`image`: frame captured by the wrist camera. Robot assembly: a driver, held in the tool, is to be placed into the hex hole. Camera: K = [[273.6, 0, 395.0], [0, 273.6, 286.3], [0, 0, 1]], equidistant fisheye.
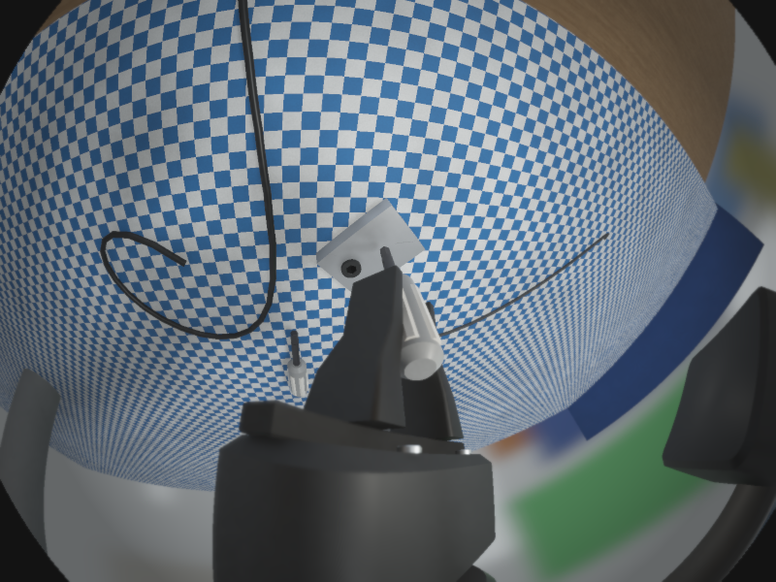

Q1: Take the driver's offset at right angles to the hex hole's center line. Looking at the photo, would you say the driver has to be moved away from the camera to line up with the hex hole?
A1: Yes
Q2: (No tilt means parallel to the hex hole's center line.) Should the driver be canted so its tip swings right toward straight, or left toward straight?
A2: Left
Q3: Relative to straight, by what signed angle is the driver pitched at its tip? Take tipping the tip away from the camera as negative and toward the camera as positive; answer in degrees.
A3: -12°
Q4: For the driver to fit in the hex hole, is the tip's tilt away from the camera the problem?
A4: Yes
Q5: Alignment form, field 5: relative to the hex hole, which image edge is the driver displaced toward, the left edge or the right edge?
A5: Right edge
